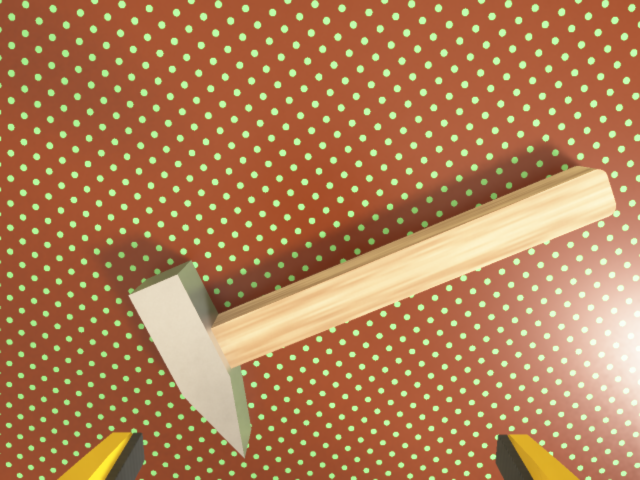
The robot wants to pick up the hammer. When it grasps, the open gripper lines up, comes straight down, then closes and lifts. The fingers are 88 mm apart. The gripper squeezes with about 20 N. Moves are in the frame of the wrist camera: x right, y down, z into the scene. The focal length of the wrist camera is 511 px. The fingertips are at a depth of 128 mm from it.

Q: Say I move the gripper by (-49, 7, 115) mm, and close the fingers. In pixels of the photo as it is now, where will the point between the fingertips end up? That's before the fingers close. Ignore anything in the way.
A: (217, 363)

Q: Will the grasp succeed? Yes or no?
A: Yes
